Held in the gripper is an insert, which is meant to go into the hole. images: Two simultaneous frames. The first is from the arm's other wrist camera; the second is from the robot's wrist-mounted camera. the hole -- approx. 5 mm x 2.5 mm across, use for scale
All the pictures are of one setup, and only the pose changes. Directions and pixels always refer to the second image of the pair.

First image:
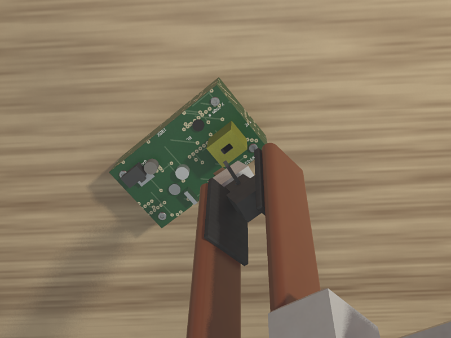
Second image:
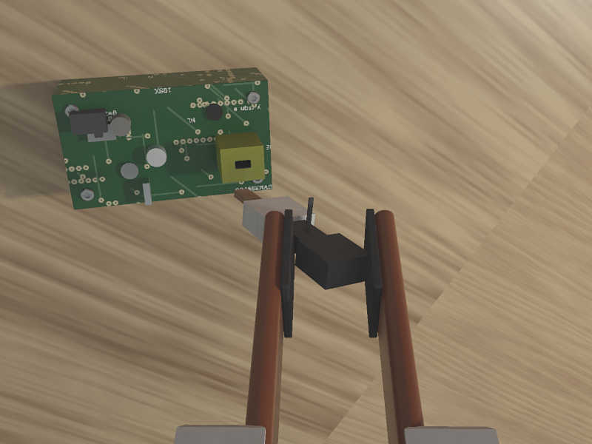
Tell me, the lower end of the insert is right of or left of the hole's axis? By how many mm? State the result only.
left, 4.0 mm
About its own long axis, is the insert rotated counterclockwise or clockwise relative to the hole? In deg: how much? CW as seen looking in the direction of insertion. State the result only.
clockwise, 7°
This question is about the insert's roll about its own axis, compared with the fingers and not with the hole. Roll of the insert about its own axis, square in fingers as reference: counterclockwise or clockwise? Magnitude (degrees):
clockwise, 8°

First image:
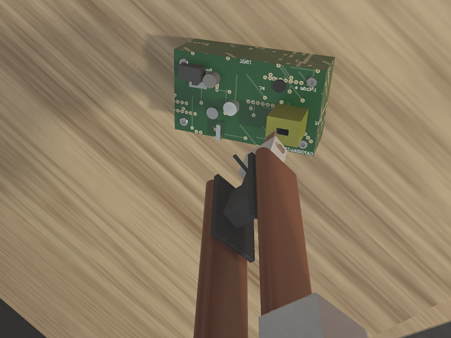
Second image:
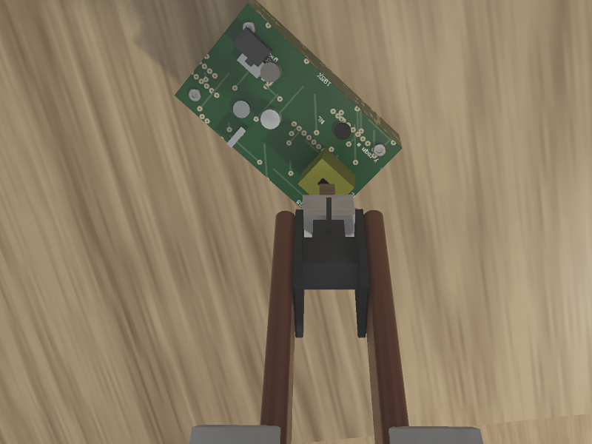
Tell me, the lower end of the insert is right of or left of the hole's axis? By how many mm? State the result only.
right, 0.4 mm
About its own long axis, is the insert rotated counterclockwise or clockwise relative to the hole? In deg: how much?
counterclockwise, 43°
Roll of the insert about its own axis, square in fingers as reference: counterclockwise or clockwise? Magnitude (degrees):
0°

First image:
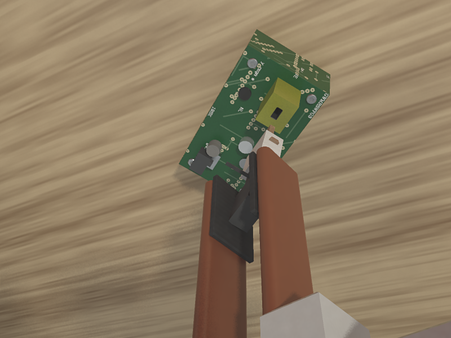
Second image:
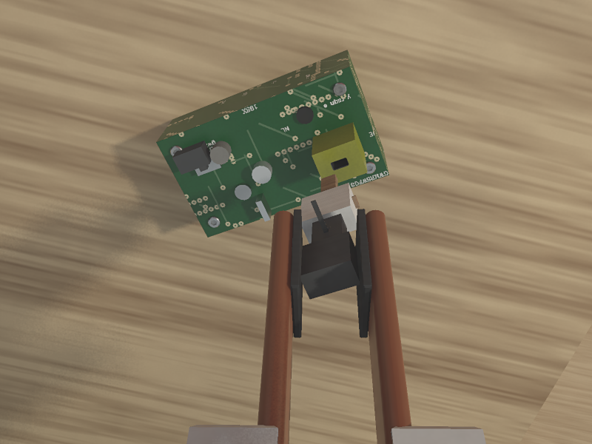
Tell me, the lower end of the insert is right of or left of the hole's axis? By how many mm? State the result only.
left, 3.3 mm
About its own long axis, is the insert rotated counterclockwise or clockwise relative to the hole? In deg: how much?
0°
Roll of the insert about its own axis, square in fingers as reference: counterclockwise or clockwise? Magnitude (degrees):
counterclockwise, 20°

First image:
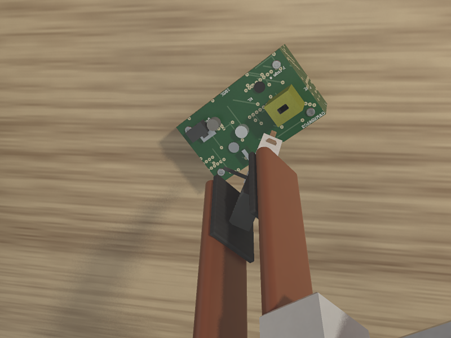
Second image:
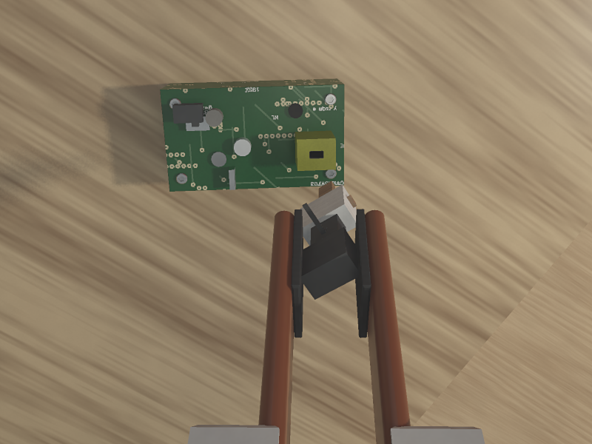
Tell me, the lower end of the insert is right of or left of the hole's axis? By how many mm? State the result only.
left, 0.1 mm
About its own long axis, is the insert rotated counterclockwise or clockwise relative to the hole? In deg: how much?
counterclockwise, 31°
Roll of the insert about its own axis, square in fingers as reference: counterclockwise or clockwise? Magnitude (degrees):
counterclockwise, 31°

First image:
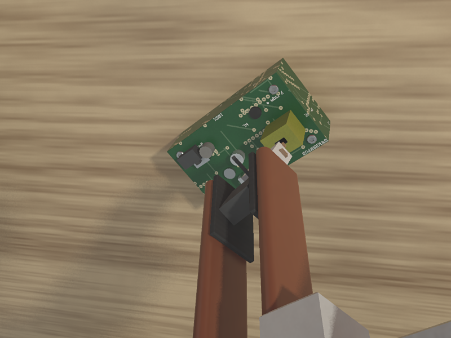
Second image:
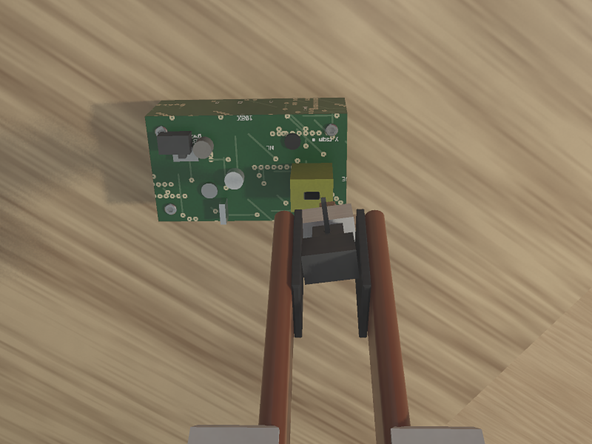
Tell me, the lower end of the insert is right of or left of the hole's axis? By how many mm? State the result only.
right, 5.0 mm
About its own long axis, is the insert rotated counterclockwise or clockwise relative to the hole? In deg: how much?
counterclockwise, 7°
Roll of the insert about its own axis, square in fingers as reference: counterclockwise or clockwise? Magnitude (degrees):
counterclockwise, 7°
